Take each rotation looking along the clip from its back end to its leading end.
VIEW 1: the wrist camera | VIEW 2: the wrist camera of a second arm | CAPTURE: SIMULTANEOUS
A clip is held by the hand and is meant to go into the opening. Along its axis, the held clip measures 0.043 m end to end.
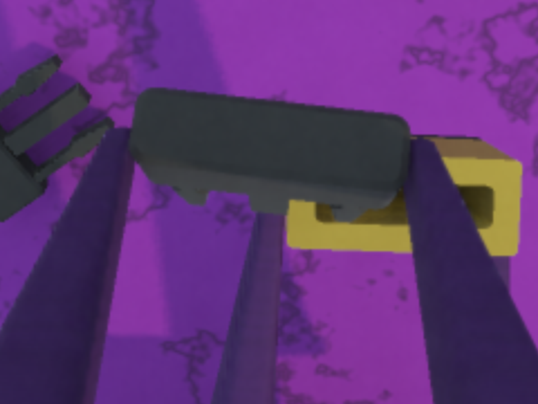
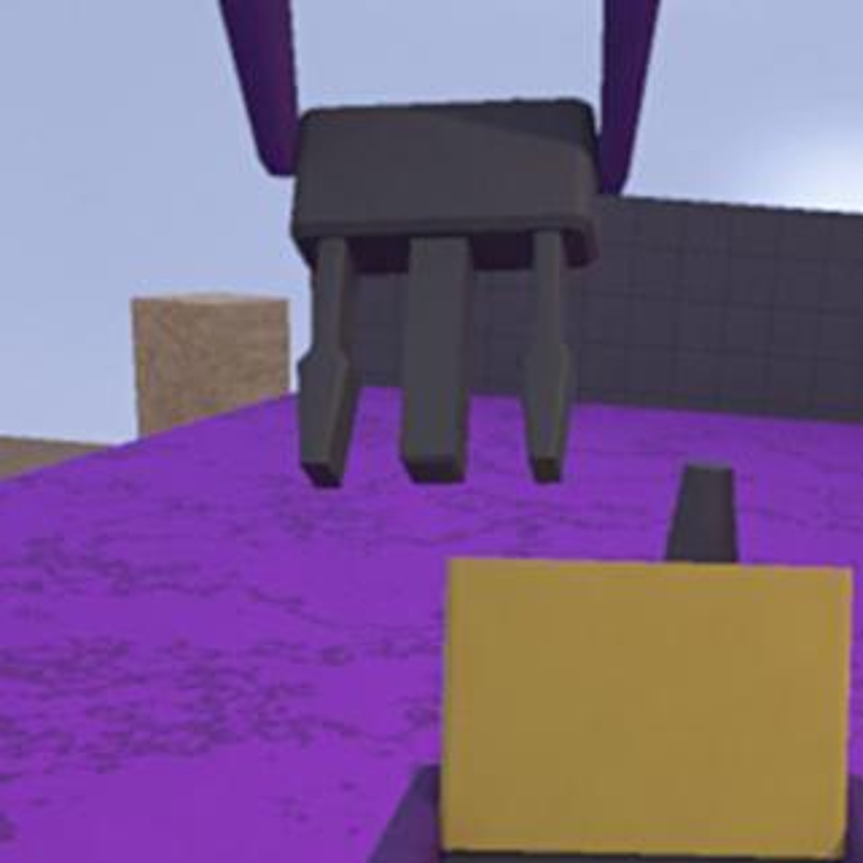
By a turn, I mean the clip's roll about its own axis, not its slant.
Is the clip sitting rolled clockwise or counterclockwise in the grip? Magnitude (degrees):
clockwise, 5°

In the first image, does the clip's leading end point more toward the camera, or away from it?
away
